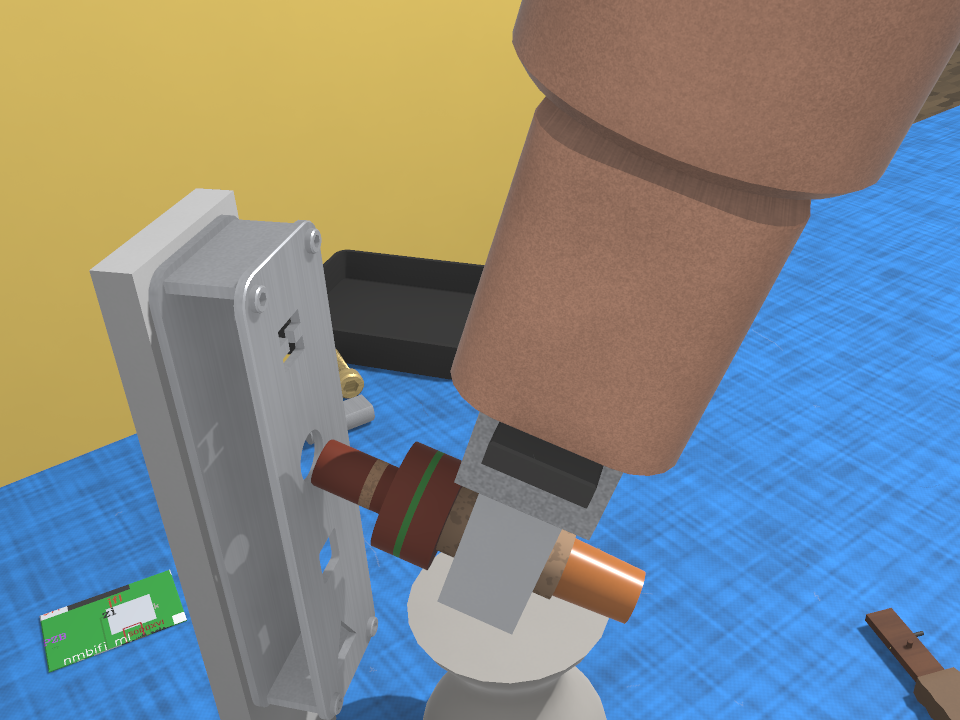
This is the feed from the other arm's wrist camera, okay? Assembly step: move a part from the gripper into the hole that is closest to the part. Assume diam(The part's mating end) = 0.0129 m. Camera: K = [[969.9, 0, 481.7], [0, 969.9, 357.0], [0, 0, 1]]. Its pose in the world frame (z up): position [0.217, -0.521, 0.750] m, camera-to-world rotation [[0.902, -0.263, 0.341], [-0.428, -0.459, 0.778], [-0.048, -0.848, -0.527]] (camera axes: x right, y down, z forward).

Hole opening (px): [312, 456]
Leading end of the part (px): [321, 461]
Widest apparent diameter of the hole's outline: 54 px
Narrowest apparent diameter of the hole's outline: 21 px
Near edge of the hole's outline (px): [301, 454]
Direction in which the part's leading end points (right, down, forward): [-0.92, -0.38, 0.09]
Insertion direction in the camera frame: [-0.97, -0.09, 0.24]
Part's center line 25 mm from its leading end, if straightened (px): [412, 473]
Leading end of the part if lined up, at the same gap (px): [319, 457]

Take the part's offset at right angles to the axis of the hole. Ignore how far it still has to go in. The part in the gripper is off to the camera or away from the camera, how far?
Away from the camera, 1.7 mm.

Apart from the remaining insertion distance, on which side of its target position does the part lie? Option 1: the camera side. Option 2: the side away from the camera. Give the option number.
2

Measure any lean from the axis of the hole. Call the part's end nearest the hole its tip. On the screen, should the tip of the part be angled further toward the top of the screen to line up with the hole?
No

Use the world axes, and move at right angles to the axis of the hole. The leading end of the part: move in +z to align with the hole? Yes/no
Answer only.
Yes

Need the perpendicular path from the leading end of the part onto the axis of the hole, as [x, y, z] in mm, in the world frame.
[-0.4, -0.5, 1.9]

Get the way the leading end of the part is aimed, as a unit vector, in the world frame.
[-0.70, 0.64, 0.33]

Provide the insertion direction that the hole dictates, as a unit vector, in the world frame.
[-0.76, 0.64, 0.00]

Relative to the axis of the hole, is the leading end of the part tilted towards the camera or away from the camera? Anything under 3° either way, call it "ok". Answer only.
Towards

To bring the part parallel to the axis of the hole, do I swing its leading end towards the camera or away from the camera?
Away
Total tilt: 19°
